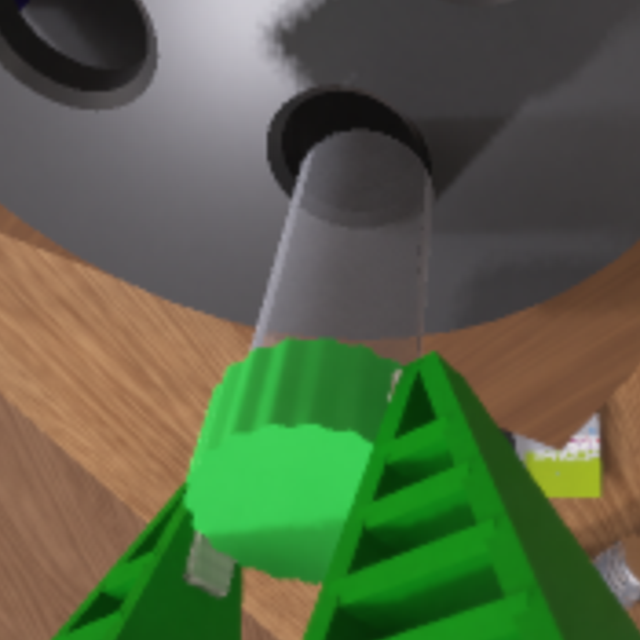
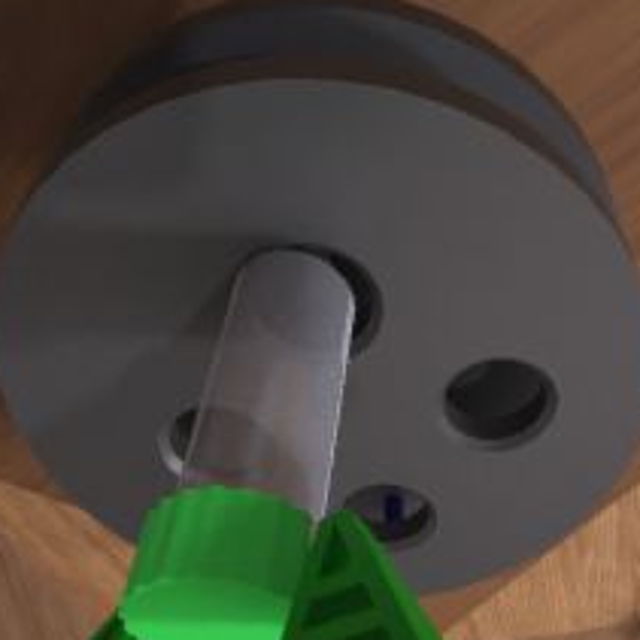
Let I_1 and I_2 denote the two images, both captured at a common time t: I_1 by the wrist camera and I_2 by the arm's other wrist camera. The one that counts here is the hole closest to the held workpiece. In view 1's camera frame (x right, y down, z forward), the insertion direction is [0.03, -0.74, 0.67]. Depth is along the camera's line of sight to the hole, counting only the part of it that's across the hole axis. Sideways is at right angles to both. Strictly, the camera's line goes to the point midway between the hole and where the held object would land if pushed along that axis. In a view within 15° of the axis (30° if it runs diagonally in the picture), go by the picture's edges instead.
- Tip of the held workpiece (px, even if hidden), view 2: [296, 298]

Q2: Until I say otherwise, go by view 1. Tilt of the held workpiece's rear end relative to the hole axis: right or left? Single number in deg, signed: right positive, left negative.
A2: 2

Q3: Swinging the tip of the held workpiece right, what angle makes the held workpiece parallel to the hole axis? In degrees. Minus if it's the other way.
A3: 2
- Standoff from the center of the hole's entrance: 2.0 mm
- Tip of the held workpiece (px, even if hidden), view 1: [366, 188]

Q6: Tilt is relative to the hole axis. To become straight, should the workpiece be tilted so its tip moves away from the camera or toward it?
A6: It should be tilted so its tip moves toward the camera.

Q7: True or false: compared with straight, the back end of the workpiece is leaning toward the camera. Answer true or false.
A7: true
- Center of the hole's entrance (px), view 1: [349, 161]
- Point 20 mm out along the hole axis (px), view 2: [303, 391]
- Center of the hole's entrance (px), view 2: [312, 308]
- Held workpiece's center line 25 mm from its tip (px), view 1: [348, 296]
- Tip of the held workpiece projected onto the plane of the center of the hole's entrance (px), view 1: [369, 180]
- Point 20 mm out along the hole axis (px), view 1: [323, 251]
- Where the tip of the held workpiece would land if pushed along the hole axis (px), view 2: [297, 291]

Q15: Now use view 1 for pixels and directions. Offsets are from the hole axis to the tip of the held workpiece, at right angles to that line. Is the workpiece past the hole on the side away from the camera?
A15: Yes

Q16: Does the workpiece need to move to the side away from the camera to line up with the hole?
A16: No
